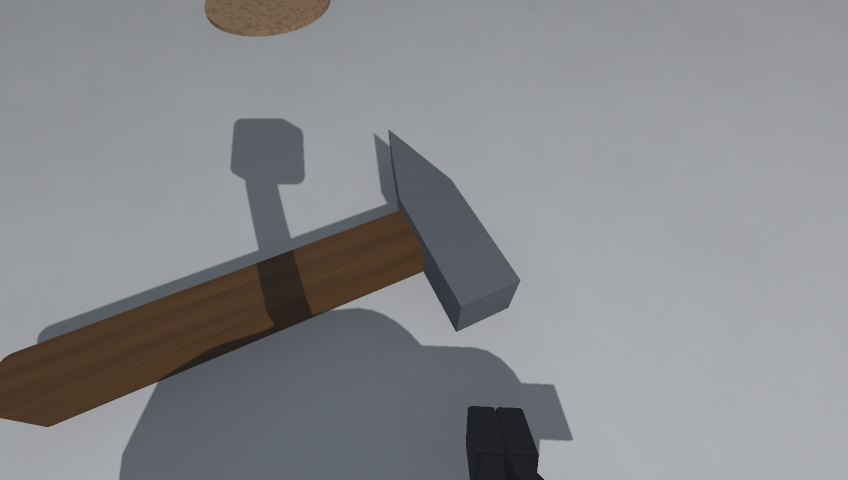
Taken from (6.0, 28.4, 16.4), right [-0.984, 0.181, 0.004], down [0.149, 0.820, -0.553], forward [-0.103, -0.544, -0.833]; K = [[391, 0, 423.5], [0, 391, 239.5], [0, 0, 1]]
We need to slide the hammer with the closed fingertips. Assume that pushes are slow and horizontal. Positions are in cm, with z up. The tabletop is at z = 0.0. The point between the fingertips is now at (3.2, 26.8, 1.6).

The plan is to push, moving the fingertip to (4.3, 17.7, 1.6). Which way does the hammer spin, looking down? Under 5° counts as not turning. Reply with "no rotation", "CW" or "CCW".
no rotation

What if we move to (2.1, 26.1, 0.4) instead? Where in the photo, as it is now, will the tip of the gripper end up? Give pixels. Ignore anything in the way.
(512, 406)
